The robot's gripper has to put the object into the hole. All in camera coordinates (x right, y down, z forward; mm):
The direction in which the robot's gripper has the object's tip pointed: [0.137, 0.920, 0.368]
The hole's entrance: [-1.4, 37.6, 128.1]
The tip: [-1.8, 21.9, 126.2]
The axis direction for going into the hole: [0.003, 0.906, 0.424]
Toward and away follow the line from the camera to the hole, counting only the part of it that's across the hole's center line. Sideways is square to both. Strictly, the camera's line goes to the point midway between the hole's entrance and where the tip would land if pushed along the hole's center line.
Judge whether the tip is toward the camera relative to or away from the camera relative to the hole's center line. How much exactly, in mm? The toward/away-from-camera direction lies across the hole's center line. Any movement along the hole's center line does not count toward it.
4.9 mm away

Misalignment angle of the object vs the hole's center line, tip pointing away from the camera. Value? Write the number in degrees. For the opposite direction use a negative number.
-3

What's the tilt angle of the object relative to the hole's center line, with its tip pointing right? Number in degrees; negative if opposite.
8
